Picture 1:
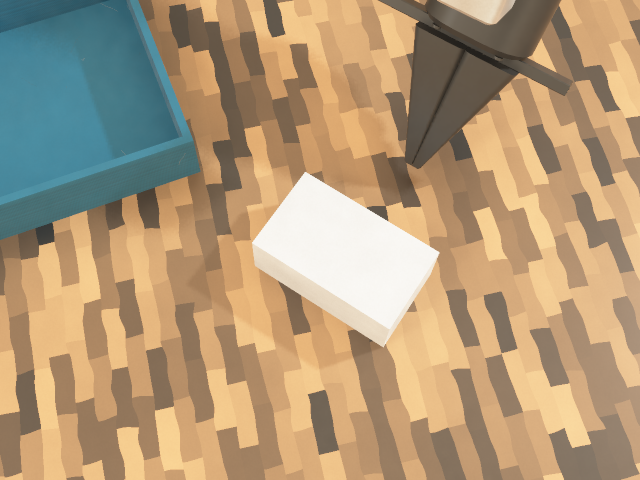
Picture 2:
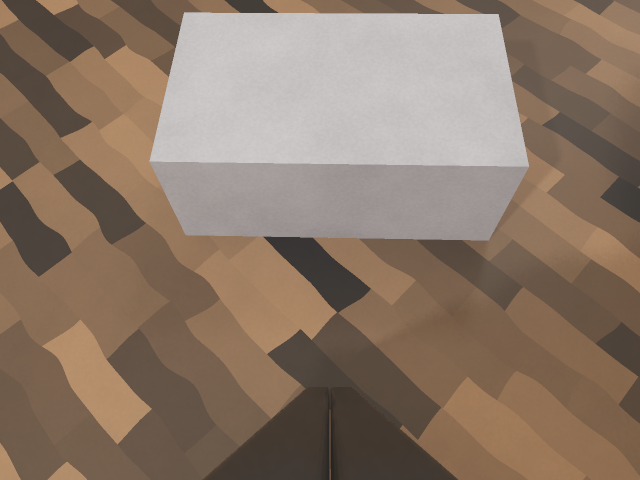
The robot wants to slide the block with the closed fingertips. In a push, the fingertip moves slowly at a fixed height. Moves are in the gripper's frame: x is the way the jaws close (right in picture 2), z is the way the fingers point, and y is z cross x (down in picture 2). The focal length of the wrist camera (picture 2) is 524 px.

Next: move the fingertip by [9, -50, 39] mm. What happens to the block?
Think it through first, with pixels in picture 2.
The push goes from [329, 401] to [361, 154].
In picture 2, it goes mostly up.
The center of mass is at [337, 127]. Projected to the push's height, it's at [337, 135].
The push's line passes right of the center of mass.
Pushing up, right of the center of mass, turns it counterclockwise.
Answer: It slides, and turns counterclockwise by about 5° (seen from above).
